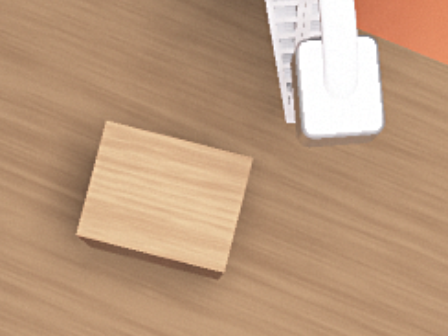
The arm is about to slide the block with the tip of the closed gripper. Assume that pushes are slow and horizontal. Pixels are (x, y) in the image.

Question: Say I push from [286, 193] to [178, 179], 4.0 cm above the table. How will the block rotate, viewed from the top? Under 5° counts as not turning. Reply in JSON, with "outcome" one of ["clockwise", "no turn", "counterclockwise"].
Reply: {"outcome": "counterclockwise"}
